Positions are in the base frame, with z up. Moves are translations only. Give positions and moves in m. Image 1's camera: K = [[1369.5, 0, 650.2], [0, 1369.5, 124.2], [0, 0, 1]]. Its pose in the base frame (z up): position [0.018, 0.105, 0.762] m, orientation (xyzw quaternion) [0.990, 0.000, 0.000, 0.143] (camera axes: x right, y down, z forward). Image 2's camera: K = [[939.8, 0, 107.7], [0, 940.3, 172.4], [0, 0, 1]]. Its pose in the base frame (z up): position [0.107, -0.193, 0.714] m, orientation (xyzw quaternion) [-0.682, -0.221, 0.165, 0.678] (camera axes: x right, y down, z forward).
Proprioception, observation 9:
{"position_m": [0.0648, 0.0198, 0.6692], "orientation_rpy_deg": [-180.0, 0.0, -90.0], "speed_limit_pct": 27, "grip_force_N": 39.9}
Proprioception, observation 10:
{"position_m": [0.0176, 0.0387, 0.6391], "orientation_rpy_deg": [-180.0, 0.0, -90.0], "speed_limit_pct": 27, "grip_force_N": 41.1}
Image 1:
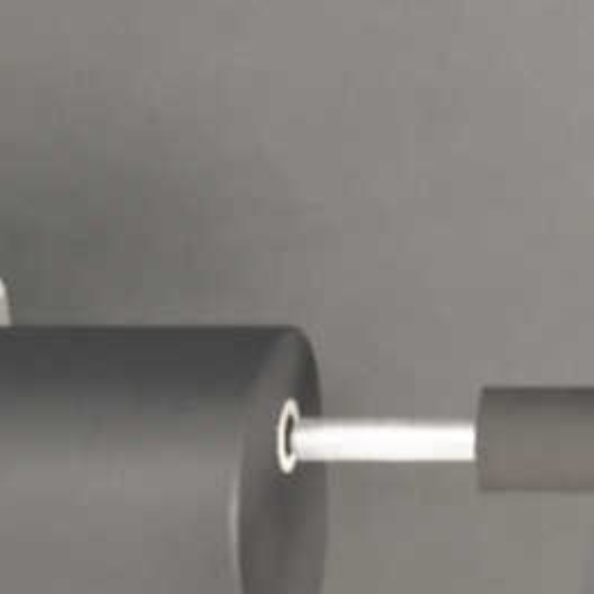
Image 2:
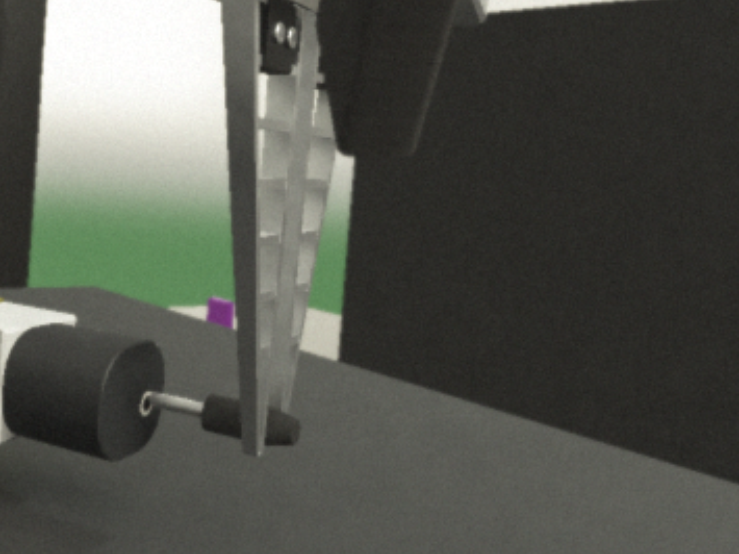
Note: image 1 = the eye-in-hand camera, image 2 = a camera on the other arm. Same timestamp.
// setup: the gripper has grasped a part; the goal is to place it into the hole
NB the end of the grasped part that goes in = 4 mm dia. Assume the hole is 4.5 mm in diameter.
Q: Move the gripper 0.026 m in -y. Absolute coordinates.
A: [0.0176, 0.0127, 0.6391]
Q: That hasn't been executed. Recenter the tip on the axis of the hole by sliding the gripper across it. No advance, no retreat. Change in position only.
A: [0.0000, -0.0004, -0.0015]
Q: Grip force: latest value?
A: 41.1 N
